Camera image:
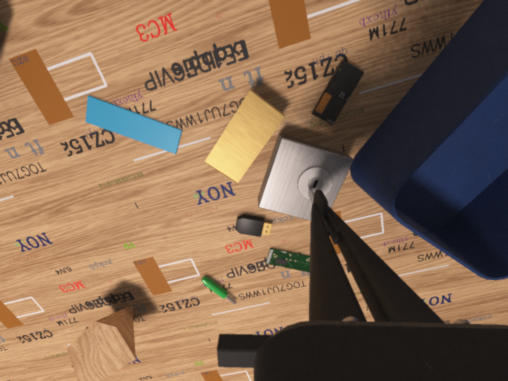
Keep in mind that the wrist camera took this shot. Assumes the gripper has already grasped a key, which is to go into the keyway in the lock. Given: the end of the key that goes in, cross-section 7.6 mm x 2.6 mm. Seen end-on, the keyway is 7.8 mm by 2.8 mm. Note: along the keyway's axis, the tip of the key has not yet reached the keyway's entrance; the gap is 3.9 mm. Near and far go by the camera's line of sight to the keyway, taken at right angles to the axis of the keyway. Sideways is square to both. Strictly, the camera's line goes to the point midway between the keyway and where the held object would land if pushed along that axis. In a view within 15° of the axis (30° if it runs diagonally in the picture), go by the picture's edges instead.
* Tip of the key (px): (309, 190)
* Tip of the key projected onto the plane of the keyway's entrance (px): (308, 188)
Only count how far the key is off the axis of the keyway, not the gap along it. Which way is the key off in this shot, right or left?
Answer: It's off to the left.
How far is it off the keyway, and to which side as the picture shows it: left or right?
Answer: 7 mm to the left
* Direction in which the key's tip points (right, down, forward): [0.01, -0.42, 0.91]
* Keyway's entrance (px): (315, 184)
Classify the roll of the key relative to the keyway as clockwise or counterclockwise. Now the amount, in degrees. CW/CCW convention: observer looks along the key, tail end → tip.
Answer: Can't tell exactly from this view: somewhere between 4° clockwise and 26° counterclockwise. A closer look or another angle would help.
